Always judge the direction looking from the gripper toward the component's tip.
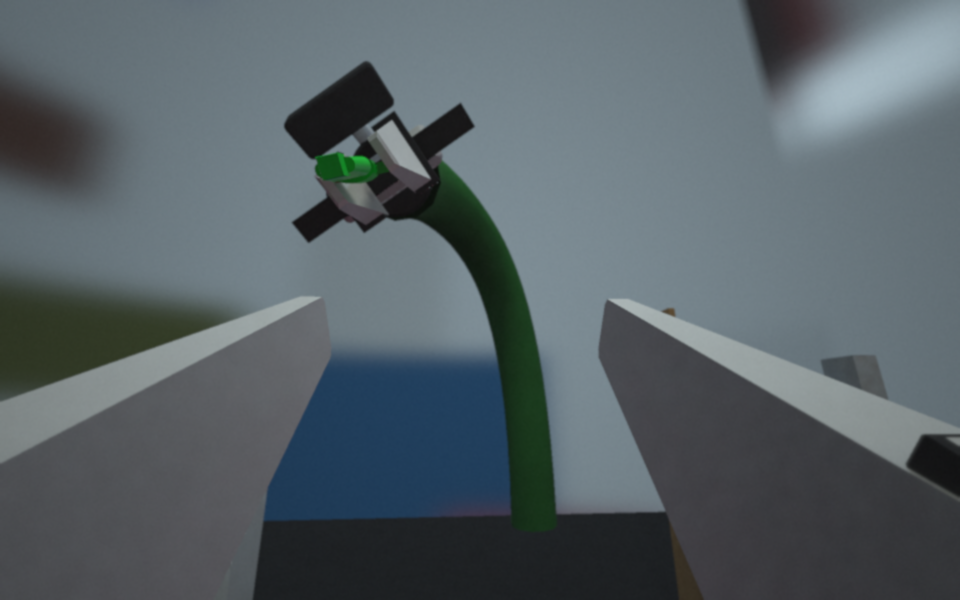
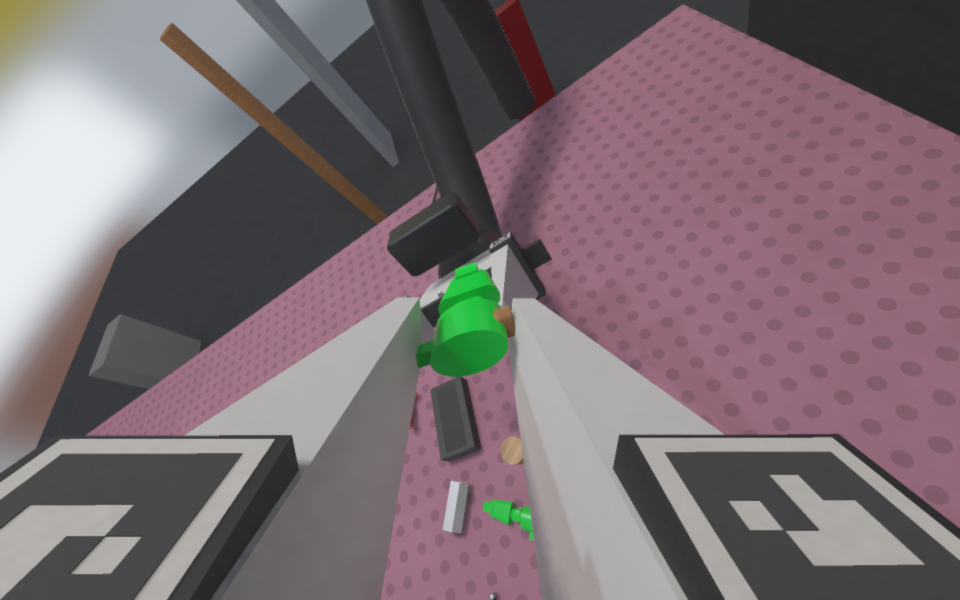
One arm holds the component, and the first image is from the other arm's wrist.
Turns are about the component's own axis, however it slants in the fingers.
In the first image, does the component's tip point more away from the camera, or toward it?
Toward
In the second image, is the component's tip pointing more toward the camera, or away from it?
Away
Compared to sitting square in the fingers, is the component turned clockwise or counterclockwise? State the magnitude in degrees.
Counterclockwise, 21 deg
